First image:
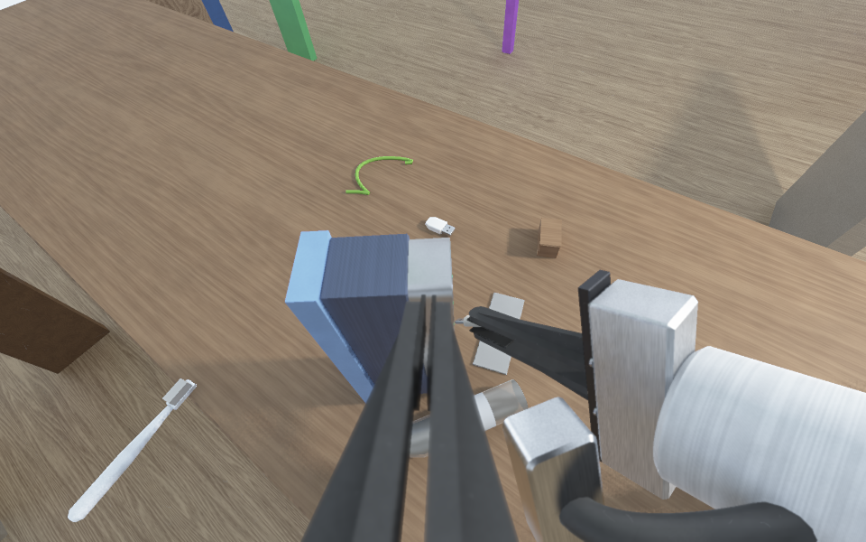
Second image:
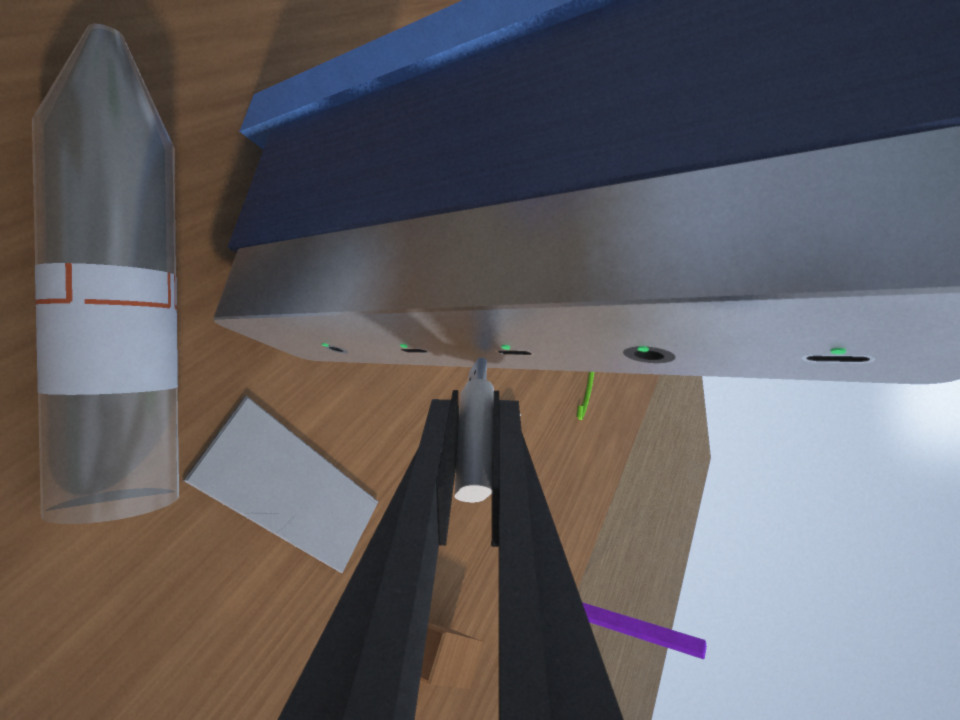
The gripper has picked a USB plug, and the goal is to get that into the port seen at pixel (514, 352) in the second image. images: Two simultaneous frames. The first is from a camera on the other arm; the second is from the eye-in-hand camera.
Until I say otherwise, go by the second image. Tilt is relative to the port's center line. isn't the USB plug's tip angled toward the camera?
no

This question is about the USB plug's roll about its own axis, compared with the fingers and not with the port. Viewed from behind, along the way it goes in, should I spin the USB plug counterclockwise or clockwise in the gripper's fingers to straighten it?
counterclockwise

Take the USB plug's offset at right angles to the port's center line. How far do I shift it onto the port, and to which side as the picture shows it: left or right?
8 mm to the right

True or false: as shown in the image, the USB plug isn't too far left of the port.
False

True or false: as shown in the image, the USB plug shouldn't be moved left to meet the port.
True

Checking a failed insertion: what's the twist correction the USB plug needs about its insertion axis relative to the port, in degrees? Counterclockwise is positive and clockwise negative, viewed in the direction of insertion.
-40°

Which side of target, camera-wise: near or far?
Far.

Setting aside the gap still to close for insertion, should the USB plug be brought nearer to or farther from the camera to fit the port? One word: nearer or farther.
nearer

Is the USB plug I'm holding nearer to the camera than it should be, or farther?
It's farther than it should be.

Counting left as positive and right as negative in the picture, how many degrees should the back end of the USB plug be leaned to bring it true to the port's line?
9°

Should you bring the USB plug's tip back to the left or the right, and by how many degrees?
The right, 9°
